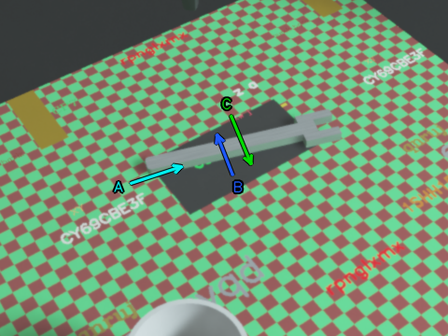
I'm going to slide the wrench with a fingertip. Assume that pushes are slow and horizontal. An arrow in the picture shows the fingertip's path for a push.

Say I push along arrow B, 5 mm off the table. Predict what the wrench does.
It slides, and turns clockwise by about 20° (seen from above).
